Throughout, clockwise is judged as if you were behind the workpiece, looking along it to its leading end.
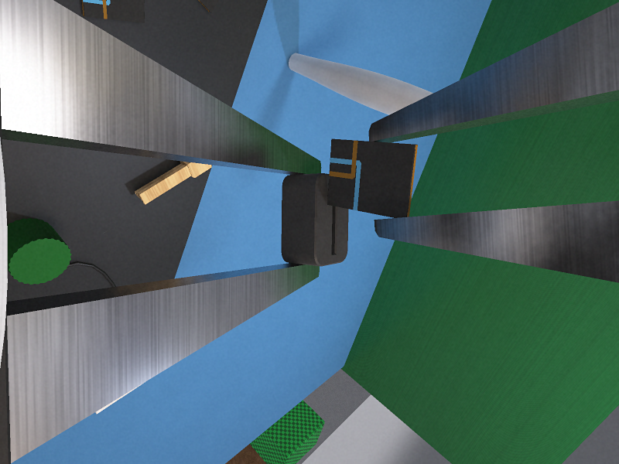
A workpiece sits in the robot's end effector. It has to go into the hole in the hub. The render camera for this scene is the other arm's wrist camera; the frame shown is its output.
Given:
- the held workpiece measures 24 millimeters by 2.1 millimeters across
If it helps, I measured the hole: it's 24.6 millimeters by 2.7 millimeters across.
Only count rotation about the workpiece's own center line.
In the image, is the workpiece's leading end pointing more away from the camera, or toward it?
away
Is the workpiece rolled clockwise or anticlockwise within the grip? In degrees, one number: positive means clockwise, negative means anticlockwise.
-8
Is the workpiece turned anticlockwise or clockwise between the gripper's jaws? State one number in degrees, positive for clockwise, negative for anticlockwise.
-8
